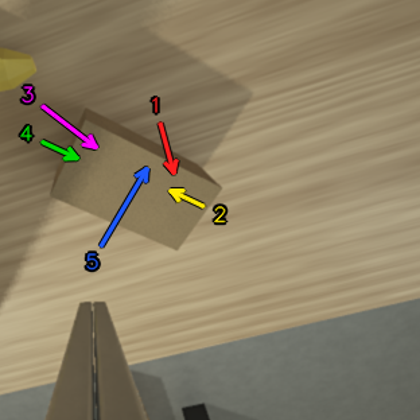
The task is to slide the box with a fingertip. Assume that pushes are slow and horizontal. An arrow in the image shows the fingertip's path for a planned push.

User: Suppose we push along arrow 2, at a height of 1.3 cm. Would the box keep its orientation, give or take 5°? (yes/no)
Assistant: yes
